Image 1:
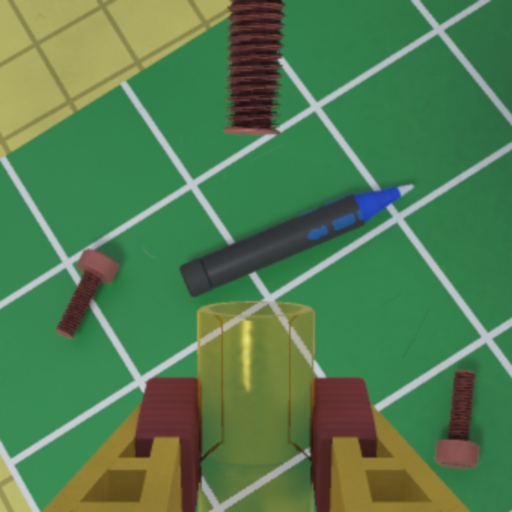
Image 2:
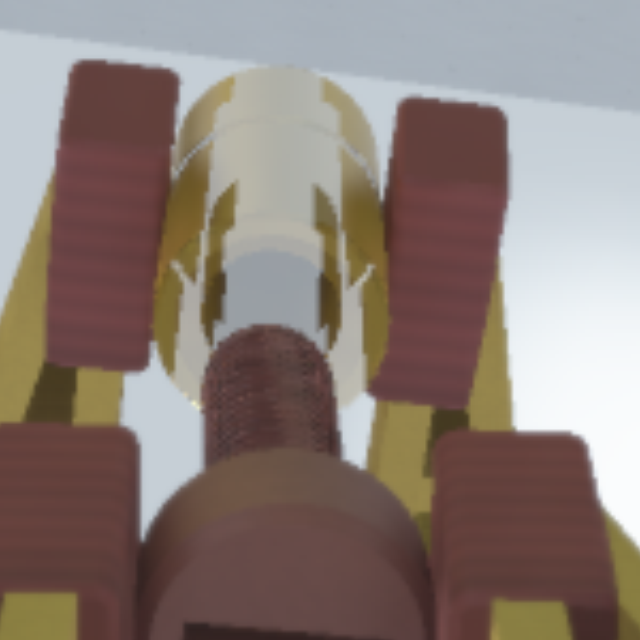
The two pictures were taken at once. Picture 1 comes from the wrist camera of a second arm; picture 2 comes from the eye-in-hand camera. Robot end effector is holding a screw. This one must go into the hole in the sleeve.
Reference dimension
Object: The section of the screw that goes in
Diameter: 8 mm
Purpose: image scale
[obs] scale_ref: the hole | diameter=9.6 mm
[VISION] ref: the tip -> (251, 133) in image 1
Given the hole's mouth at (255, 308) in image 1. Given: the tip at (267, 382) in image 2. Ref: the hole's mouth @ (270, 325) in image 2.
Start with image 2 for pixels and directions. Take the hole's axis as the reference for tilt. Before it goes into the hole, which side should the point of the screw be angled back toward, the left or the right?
It should be angled back toward the right.

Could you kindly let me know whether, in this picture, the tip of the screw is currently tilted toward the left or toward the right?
The tip is tilted toward the left.

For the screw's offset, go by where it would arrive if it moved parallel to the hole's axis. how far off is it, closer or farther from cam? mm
closer, 5.5 mm
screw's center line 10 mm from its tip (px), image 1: (254, 56)
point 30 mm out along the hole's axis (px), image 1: (255, 78)
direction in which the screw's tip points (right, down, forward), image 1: [-0.04, 0.97, 0.22]
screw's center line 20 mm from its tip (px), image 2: (278, 527)
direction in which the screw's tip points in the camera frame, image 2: [-0.04, -0.40, 0.92]
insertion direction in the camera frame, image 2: [0.00, -0.40, 0.92]
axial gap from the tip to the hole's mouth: 23.2 mm
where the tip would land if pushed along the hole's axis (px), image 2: (271, 248)
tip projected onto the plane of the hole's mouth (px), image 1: (251, 303)

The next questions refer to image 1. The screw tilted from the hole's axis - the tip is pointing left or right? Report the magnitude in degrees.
2.3° left

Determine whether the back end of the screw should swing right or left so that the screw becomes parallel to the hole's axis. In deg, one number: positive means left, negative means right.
+2.3
